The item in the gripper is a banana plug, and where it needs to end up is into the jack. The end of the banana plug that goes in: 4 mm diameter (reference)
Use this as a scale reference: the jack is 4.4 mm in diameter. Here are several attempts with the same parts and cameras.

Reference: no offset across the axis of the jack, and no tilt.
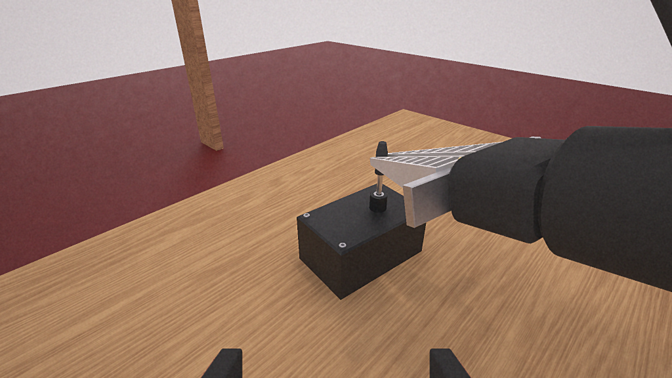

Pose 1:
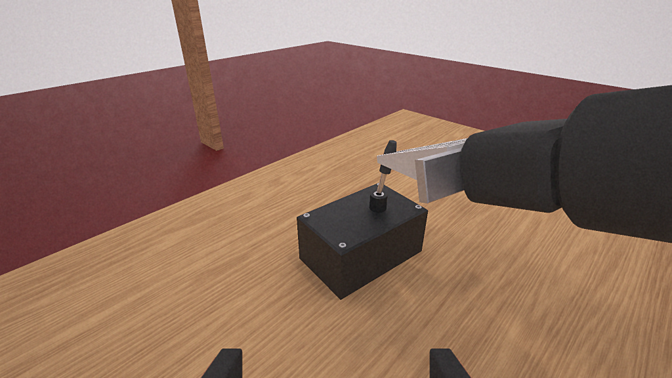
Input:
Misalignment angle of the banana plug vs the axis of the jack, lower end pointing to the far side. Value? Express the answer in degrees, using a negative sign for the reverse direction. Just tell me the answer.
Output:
-3

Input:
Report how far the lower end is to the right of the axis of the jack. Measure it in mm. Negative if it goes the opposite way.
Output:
0
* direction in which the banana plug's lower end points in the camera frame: [-0.17, 0.86, 0.49]

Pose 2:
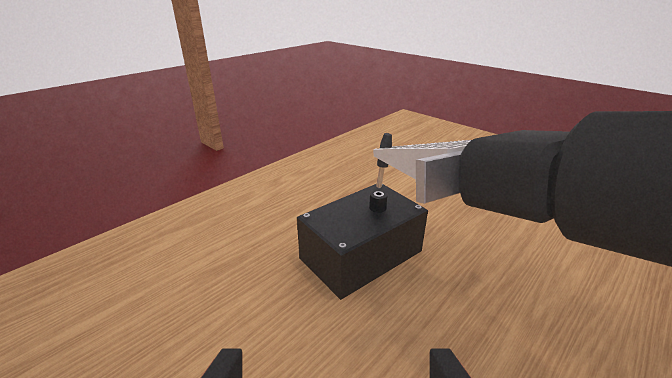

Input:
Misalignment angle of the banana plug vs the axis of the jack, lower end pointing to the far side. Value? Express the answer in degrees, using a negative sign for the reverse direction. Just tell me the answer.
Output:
-4

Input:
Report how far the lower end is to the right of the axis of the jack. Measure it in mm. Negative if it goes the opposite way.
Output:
0

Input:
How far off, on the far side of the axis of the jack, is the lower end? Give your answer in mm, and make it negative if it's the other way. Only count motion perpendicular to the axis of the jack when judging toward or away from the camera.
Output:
2
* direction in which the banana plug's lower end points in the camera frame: [-0.10, 0.88, 0.46]

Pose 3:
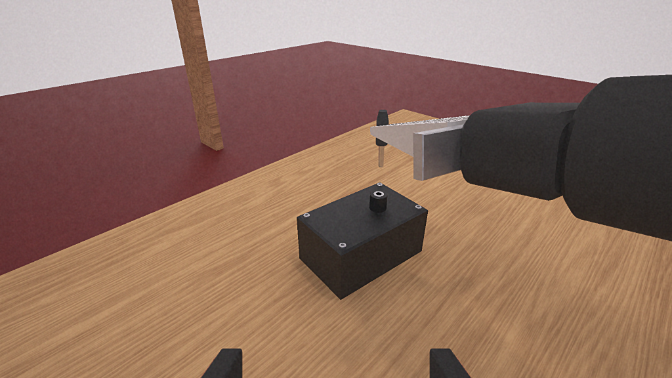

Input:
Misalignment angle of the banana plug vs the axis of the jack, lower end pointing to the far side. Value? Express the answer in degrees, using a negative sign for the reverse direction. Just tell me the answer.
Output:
1

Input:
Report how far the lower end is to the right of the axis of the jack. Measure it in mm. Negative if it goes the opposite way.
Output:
0

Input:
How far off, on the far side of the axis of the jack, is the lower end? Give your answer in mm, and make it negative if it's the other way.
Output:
0
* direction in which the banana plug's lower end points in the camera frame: [0.03, 0.85, 0.53]

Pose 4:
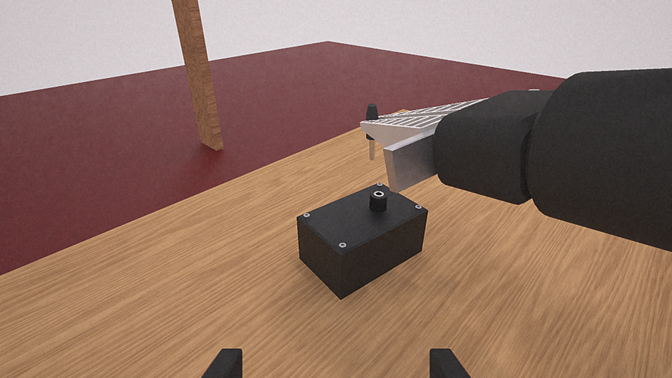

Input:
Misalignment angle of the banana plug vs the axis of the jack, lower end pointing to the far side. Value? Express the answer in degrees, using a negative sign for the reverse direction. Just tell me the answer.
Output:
5

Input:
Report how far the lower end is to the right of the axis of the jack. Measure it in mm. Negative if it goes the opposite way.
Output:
-7

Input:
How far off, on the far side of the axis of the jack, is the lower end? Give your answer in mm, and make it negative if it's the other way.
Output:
3
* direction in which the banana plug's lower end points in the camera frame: [0.06, 0.81, 0.59]

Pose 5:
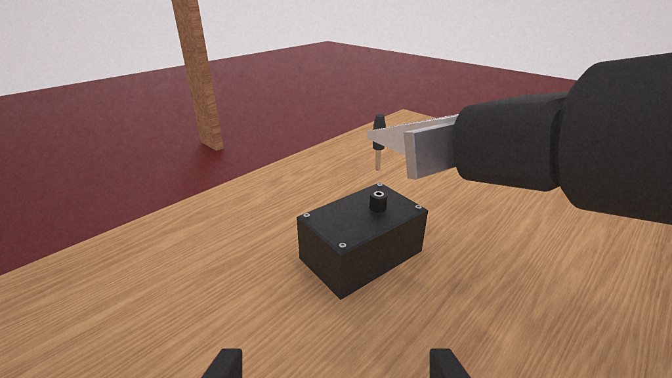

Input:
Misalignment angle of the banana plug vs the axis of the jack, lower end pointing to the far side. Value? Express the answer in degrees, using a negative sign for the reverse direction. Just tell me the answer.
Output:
4

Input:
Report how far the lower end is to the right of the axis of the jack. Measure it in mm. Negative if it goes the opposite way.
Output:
-2

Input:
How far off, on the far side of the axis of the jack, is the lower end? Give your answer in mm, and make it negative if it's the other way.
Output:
-1
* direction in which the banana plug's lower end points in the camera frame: [0.03, 0.82, 0.57]
